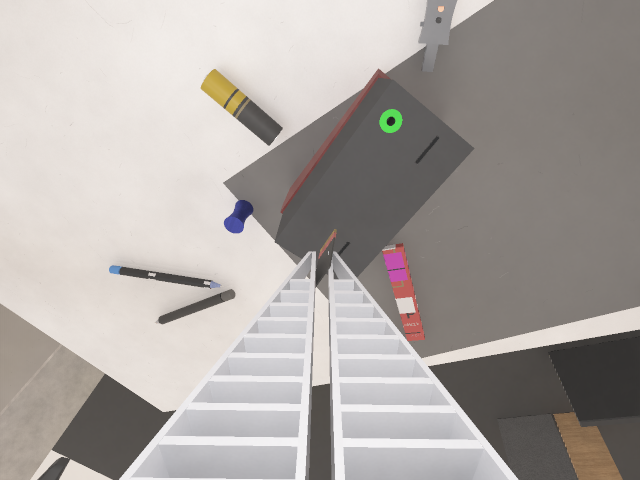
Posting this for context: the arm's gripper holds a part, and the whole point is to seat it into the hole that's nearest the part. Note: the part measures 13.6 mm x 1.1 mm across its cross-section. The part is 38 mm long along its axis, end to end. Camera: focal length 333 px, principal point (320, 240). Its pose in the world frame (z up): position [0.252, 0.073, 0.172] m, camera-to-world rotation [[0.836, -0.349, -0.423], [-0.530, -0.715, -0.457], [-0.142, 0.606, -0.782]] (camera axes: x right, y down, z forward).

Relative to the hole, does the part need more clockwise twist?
Yes.
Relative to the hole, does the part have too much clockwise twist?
No.
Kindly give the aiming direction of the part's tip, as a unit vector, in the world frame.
[-0.16, -0.19, -0.97]
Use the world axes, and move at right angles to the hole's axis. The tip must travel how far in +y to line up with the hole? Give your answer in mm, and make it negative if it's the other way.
-12
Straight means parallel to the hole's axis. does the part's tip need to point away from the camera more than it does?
no
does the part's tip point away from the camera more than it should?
yes
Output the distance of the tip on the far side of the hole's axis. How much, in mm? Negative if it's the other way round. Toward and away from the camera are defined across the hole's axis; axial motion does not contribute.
-11
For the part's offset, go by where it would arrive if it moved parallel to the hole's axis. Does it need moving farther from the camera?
Yes.
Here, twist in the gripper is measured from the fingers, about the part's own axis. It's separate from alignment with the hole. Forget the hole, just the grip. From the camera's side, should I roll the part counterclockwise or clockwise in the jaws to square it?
counterclockwise
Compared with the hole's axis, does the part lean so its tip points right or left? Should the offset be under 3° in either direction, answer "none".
Right
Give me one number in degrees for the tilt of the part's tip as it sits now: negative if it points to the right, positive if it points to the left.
-5°
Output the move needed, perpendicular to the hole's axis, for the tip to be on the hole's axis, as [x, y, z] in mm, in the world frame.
[0.1, -12.4, 1.1]
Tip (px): (328, 240)
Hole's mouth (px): (340, 252)
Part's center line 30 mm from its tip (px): (322, 269)
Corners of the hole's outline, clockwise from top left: (347, 241), (350, 243), (333, 262), (331, 261)
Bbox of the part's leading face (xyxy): [320, 228, 336, 251]
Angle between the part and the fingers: 6°
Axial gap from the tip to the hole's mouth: 7 mm
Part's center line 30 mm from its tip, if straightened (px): (329, 273)
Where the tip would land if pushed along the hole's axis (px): (328, 234)
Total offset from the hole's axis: 12 mm
